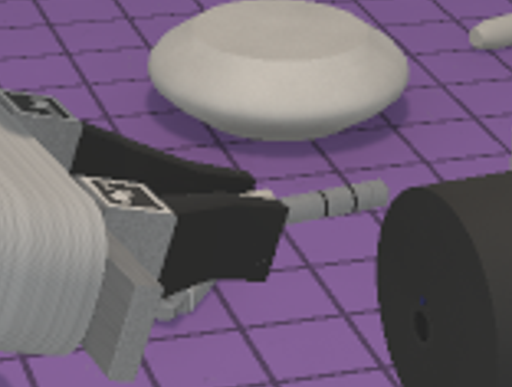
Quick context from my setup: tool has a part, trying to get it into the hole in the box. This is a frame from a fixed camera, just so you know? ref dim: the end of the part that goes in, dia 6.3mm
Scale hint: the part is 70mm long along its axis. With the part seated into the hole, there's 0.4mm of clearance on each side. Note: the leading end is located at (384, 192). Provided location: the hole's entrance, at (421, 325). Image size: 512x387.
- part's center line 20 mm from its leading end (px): (308, 206)
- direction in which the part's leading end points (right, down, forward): [0.89, -0.13, 0.45]
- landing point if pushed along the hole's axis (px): (389, 191)
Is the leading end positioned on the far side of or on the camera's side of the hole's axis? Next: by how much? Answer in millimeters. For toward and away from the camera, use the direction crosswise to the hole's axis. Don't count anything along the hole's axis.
far side, 4 mm
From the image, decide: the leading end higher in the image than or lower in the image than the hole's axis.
higher
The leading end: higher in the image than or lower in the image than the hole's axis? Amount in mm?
higher, 32 mm
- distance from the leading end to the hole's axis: 32 mm
